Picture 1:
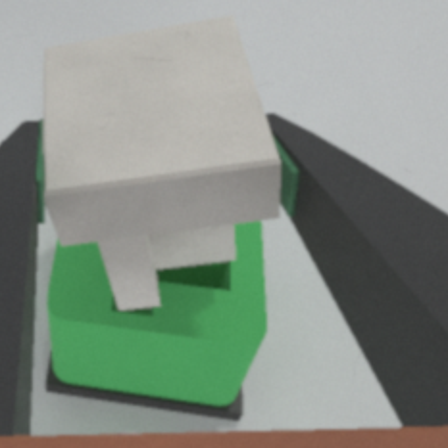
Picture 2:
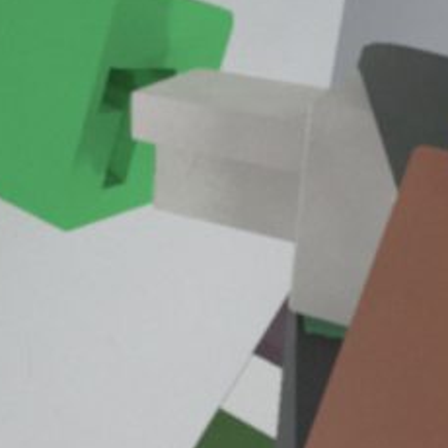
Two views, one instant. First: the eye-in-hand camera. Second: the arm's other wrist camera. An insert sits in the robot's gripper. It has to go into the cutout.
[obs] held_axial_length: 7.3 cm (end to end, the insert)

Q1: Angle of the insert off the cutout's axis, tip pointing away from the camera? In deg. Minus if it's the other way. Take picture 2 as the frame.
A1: +2.1
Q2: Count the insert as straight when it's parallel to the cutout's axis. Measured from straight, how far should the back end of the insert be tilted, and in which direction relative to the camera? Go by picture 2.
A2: 2.1°, away from the camera
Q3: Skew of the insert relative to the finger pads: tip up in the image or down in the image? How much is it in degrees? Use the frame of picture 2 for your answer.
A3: 10.5 degrees down
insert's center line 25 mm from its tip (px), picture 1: (165, 207)
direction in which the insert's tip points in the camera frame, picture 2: [-0.92, -0.18, 0.34]
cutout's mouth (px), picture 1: (173, 266)
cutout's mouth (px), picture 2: (129, 128)
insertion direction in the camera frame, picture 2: [-0.88, -0.36, 0.32]
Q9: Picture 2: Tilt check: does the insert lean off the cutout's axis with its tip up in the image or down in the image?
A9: down
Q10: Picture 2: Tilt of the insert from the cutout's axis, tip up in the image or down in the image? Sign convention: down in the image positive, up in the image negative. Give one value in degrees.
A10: +10.5
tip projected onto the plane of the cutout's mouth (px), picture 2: (126, 125)
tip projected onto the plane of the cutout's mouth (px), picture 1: (169, 272)
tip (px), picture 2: (163, 141)
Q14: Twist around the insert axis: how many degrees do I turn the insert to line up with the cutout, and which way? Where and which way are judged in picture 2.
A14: 9.8°, clockwise
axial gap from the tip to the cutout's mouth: 13.2 mm
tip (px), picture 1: (172, 252)
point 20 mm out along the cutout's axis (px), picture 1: (179, 235)
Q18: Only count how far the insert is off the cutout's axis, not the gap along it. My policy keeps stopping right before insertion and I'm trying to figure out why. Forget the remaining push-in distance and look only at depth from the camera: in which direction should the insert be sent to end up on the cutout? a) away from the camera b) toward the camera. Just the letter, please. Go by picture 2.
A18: a
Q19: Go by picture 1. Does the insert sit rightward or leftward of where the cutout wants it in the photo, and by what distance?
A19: Leftward, 1.0 mm
